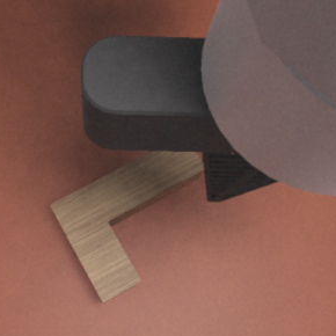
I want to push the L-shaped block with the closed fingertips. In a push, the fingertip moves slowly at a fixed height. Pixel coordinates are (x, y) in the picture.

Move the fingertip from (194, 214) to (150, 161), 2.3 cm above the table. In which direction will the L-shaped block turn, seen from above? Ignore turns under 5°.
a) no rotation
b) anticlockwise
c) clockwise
b
